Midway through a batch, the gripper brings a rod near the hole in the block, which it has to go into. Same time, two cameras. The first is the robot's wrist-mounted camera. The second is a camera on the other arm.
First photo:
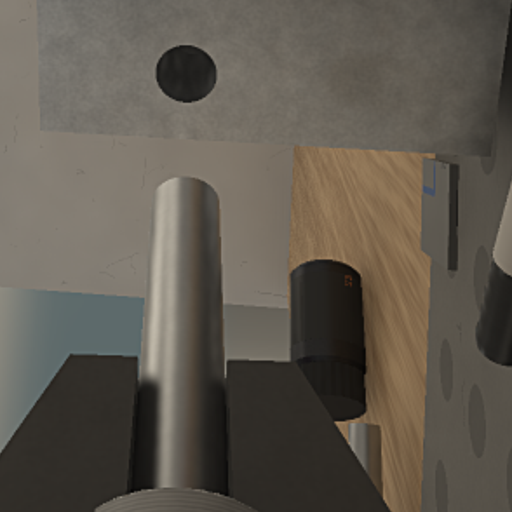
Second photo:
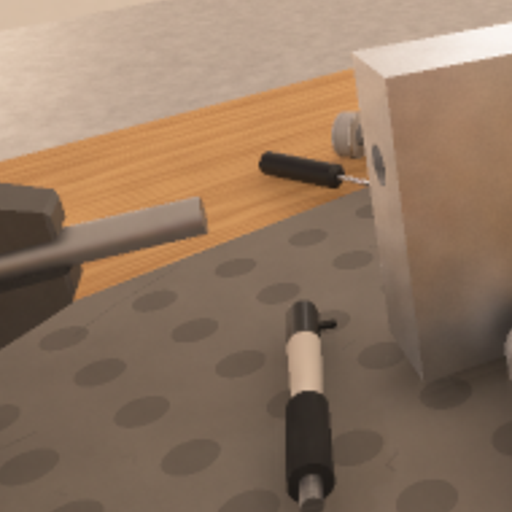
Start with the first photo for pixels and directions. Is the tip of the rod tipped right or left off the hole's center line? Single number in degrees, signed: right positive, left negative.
-5
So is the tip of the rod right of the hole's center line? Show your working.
Tip at [185, 204], hole at [186, 74]
Gap along the axis ≈ 43.4 mm
Pushed straight in, it lands at [203, 85]
Its miss has a component of 18.6 px right
Scale that way ≈ 5.53 px/mm
Offset = 18.6 / 5.53 = 3.4 mm
So: yes
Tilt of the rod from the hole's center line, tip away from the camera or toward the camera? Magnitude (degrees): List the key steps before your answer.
If it were straight, the rod would be seen about 30° from end-on
It's seen about 39° from end-on
Its tail end leans 39 - 30 = 9° away from the camera, so its tip points toward the camera
So: toward, 9 degrees
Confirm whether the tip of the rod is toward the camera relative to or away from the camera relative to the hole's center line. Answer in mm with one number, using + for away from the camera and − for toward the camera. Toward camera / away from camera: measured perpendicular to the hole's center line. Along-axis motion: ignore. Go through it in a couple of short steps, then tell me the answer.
The first photo: tip at [185, 204], hole at [186, 74]
The second photo: tip at [203, 214], hole at [378, 165]
Let g be the gap along the axis, d the offset away from the first photo's camera, and s the offset to the right in the first photo
s ≈ 3.4 mm
In the first photo it looks 17.4 mm out along the axis: 0.37 g + 0.93 d - 0.03 s = 17.4
In the second photo it looks 43.0 mm out along the axis: 0.97 g + 0.2 d + 0.11 s = 43.0
Solving: g = 43.6 mm, d = 1.5 mm
So: +1.5
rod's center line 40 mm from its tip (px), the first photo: [180, 465]
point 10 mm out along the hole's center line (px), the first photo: [181, 95]
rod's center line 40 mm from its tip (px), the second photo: [24, 256]
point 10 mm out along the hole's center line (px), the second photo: [340, 173]
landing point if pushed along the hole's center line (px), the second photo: [378, 173]
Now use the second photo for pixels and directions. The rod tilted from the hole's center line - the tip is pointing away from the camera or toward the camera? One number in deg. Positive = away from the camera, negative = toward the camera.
-10
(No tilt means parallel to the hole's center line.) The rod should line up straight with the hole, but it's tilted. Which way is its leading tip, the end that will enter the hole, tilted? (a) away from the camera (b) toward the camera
b
